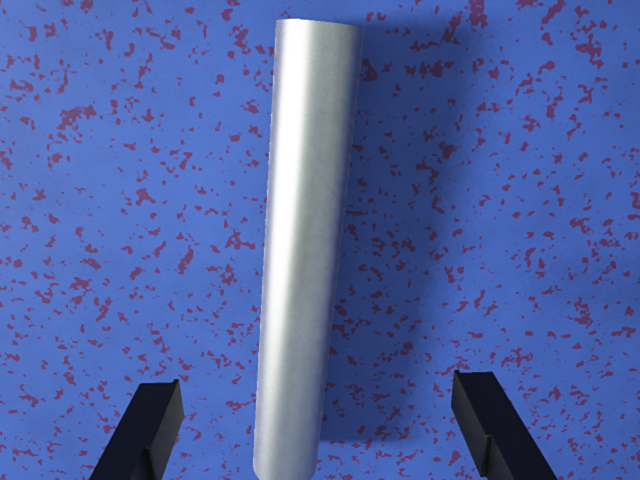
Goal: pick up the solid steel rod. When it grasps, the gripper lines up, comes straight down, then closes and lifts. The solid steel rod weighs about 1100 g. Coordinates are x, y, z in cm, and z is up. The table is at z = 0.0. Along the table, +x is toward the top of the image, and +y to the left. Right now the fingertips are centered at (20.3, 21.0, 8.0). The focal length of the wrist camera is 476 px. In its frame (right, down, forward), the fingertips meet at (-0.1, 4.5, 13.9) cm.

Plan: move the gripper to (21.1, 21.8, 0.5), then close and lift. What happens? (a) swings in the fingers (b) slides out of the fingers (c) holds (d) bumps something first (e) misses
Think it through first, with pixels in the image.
Open fingertips: (204, 270) and (386, 265)
Their height above the table: 0.5 cm
Way in: clear.
The fingers overlap it by 2.6 cm from their tips.
Width at the pads: 3.2 cm
Once gripped, the pads press on it about 5° from head-on.
Weight: about 1100 g
Center of mass: (299, 280), 0.1 cm horizontally from the middle of where it's gripped
The pads can hold that.
Answer: c

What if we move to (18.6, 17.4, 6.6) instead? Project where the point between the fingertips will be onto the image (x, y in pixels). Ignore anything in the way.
(426, 405)

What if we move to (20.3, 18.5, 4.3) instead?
(385, 326)

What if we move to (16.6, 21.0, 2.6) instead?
(315, 383)
